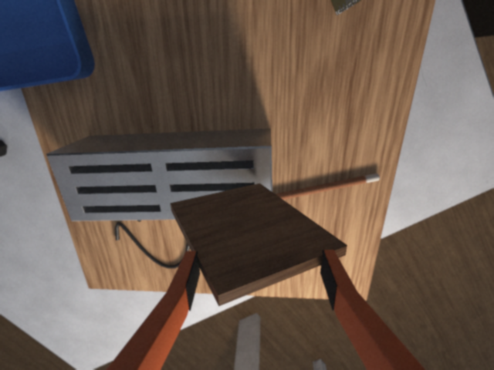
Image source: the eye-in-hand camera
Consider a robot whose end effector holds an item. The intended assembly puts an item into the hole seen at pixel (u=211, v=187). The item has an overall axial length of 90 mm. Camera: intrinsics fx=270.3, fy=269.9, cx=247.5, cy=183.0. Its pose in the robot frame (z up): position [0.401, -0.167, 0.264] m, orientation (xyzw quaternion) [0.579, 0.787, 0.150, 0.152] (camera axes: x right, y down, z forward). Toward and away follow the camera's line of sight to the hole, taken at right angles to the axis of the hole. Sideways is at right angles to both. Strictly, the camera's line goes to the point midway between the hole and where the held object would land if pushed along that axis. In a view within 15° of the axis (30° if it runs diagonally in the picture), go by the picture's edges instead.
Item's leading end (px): [218, 196]
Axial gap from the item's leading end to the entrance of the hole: 22 mm
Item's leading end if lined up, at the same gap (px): [206, 200]
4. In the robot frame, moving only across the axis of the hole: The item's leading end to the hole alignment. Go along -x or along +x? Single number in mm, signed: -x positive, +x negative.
-6
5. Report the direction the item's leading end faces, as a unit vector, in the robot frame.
[0.17, -0.48, -0.86]
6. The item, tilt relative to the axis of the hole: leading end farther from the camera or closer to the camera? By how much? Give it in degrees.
Farther, 14°
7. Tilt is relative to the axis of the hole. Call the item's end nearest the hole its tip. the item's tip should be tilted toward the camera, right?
yes
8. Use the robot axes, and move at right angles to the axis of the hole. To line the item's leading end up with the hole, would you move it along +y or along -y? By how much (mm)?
-y, 8 mm
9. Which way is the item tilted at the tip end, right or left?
Left
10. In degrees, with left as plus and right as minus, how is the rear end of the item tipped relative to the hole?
-27°
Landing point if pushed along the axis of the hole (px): [222, 183]
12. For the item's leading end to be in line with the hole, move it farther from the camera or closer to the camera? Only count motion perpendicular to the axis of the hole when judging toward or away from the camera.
Farther
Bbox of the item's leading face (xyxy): [169, 183, 259, 211]
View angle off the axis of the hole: 28°
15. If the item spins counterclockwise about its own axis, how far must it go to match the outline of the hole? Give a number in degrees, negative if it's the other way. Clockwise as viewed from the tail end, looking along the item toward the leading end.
2
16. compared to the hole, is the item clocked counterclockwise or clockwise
clockwise
